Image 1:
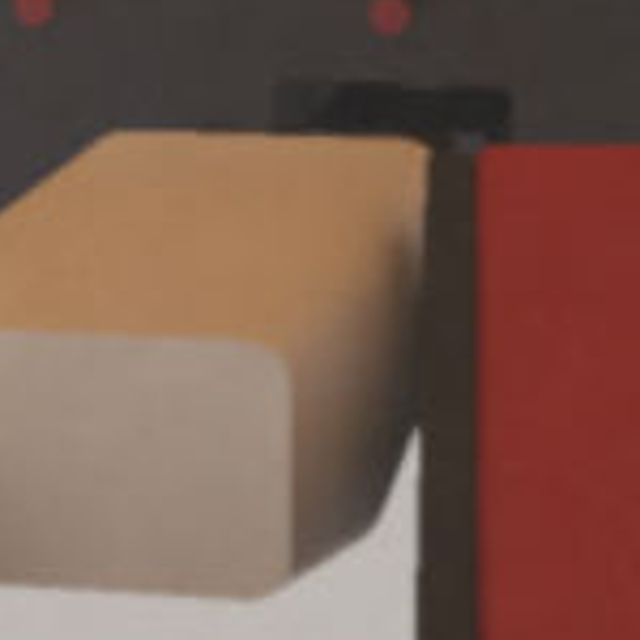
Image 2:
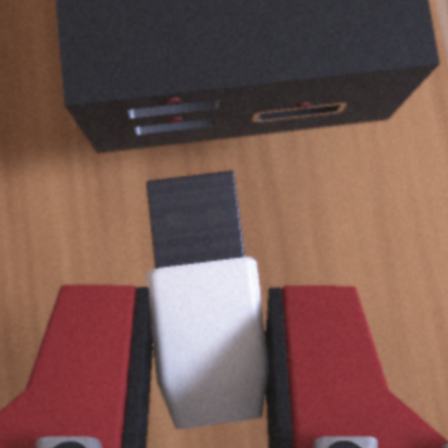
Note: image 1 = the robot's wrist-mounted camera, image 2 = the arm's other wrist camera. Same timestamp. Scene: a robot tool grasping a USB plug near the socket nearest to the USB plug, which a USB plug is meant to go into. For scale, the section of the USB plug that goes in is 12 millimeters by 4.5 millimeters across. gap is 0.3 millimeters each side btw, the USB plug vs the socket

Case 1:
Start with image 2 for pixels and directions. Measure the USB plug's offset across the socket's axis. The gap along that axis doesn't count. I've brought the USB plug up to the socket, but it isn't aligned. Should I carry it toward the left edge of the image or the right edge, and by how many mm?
The left edge, 1 mm
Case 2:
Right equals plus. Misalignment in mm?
1 mm
